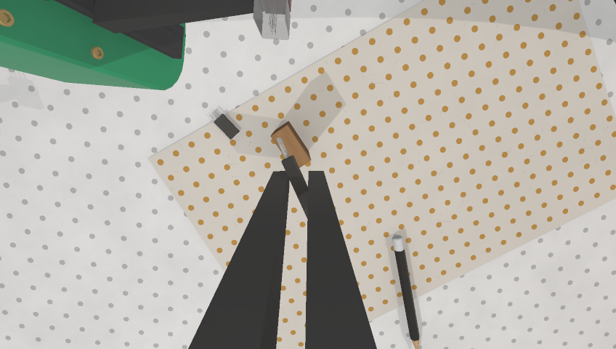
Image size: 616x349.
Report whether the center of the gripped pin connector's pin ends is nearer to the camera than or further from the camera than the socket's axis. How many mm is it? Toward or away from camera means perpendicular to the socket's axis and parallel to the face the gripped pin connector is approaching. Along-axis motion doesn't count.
0.4 mm further
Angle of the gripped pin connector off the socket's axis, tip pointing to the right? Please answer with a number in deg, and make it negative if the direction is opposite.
-28
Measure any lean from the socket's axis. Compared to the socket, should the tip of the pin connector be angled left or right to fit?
Right.
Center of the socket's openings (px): (272, 30)
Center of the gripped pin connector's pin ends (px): (278, 138)
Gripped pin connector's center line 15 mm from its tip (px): (297, 180)
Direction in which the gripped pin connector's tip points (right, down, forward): [-0.41, -0.91, -0.08]
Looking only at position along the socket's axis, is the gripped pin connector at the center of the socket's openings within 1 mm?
No
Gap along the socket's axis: 33.0 mm
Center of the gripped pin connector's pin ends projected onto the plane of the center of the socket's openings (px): (285, 32)
